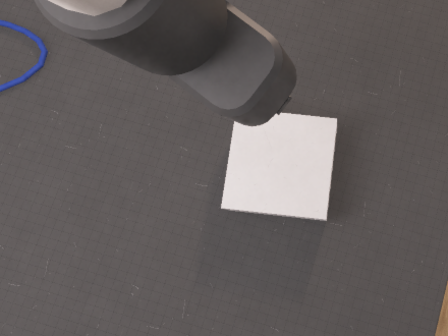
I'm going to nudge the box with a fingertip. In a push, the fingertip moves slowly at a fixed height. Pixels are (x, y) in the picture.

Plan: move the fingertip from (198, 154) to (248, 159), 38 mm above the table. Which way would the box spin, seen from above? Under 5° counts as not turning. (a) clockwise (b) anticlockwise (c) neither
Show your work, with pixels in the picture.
In the picture, it goes mostly right.
The center of mass is at (282, 165).
The push's line passes through the center of mass.
Pushing right, through the center of mass, slides it with almost no turn.
Answer: c
